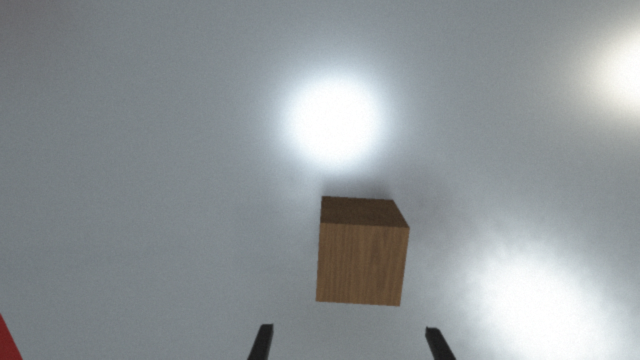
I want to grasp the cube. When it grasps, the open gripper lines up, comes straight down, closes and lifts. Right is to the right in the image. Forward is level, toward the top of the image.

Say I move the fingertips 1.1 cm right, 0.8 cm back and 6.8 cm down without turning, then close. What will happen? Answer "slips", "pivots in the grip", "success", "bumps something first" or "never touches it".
success

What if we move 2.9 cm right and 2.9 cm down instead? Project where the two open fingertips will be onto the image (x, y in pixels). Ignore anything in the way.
(340, 289) and (468, 292)

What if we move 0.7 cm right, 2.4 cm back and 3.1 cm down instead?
(297, 326) and (418, 329)

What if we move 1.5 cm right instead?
(308, 328) and (460, 331)

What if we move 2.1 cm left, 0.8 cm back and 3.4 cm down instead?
(245, 296) and (366, 299)

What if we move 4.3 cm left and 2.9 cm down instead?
(197, 288) and (323, 290)

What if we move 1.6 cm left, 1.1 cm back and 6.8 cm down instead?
(265, 269) and (367, 271)
